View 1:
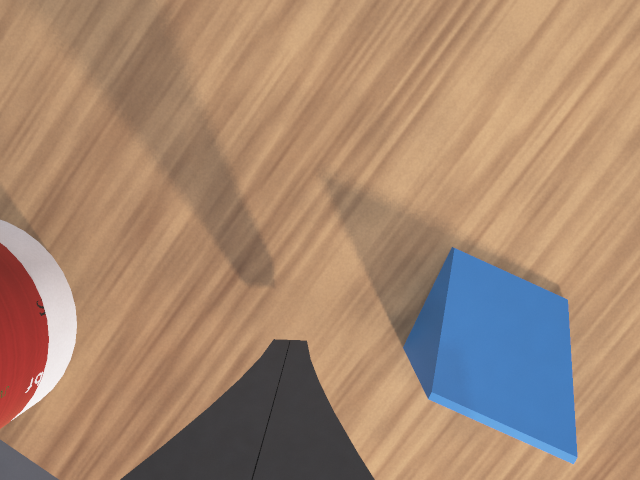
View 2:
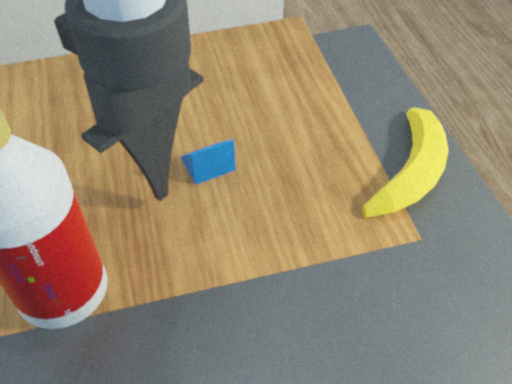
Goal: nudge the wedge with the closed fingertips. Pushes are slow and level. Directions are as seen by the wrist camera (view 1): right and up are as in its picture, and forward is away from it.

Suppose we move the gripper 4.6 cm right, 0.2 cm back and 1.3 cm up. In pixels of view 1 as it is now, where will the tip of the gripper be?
[446, 306]

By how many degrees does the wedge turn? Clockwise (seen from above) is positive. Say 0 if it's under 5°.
19
